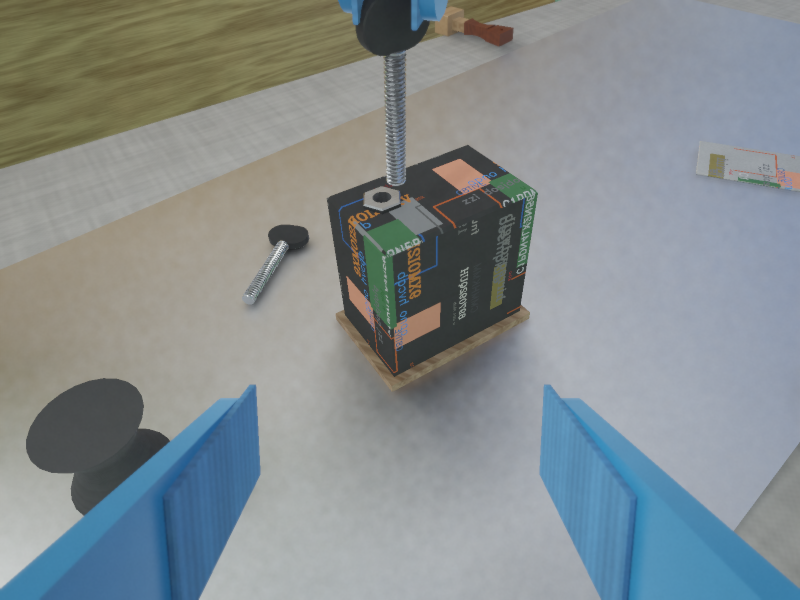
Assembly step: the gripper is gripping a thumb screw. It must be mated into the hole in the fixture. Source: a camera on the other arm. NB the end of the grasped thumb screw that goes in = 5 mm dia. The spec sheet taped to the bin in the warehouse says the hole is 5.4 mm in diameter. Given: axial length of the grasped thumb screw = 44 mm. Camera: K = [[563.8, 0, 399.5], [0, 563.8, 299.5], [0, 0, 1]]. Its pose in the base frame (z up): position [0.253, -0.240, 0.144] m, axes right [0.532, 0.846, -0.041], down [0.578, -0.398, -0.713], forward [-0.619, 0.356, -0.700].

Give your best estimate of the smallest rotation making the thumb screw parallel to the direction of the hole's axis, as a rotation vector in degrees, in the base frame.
[1, -2, 0]
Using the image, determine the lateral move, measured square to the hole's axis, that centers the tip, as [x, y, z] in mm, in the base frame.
[-11.7, 1.9, 0.0]
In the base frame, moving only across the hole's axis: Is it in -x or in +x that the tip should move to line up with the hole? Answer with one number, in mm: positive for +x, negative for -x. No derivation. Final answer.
-11.7
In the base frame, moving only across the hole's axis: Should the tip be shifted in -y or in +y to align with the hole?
+y
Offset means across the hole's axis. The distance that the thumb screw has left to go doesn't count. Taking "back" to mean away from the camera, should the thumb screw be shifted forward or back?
back
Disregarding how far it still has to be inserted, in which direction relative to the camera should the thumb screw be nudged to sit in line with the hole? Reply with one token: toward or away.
away
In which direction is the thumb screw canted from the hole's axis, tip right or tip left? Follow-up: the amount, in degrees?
Left, 2°
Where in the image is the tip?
(396, 180)
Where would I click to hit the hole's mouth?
(381, 197)
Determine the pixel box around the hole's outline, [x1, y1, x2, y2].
[372, 191, 391, 202]
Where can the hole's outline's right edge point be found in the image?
(391, 196)
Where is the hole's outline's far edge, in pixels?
(381, 191)
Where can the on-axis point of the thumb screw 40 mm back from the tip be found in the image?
(394, 11)
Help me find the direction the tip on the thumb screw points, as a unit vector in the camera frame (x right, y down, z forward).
[0.00, 0.70, 0.71]
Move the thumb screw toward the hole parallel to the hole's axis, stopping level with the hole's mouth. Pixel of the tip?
(398, 219)
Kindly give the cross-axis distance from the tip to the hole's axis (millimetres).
11.8 mm
